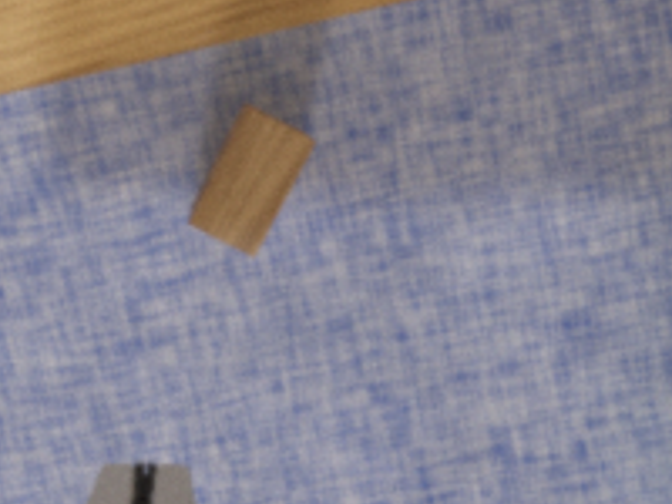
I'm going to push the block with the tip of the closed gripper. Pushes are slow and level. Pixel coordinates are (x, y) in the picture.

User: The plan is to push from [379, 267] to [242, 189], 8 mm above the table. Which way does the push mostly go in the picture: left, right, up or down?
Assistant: left

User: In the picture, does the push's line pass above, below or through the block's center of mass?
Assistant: Below it

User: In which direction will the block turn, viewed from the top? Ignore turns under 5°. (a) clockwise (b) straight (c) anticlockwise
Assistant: a
